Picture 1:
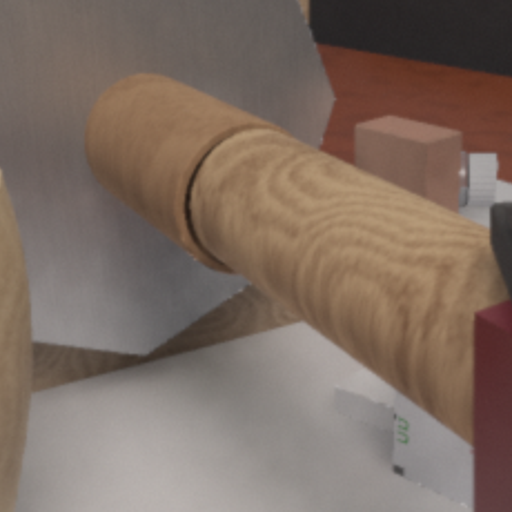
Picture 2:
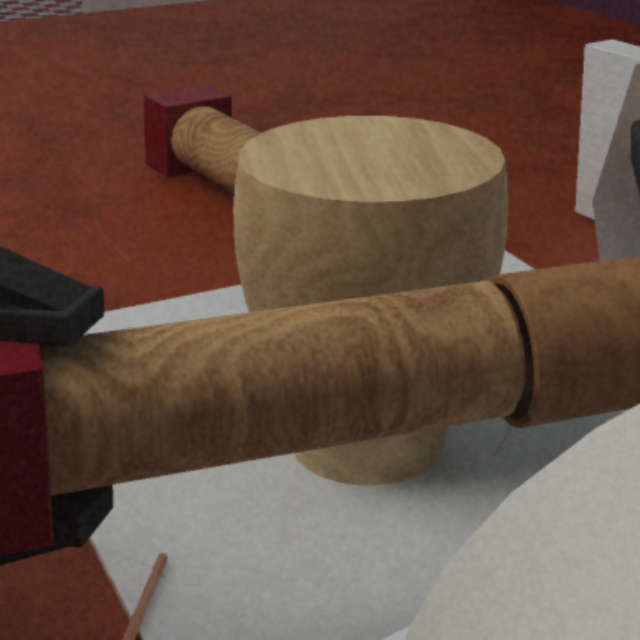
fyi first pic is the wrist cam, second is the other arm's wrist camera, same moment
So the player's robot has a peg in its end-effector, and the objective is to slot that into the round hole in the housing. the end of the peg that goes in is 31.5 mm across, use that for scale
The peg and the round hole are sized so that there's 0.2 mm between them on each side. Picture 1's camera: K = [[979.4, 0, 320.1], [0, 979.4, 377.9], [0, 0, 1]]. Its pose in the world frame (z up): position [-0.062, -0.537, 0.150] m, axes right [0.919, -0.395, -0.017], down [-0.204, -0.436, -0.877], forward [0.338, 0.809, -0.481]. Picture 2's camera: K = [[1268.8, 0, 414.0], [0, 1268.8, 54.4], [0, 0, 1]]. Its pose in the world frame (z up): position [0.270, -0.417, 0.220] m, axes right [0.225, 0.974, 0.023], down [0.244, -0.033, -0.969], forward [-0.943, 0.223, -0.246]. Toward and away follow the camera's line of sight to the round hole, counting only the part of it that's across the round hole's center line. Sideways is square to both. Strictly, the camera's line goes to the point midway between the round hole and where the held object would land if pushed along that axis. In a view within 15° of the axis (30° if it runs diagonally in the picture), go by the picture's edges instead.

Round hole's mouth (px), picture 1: (248, 201)
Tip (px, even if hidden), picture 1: (251, 197)
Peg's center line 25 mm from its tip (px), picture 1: (305, 229)
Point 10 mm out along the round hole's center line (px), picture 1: (268, 213)
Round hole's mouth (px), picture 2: (505, 350)
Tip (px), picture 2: (500, 347)
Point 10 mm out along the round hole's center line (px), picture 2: (466, 356)
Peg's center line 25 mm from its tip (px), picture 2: (400, 362)
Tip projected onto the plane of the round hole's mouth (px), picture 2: (505, 346)
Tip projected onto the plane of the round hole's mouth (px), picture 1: (248, 195)
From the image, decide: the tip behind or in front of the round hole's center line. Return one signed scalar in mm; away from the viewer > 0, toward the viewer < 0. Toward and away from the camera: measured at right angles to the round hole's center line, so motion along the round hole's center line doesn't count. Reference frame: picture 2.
-0.8
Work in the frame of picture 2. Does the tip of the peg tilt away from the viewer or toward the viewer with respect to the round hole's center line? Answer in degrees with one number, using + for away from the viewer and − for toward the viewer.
0
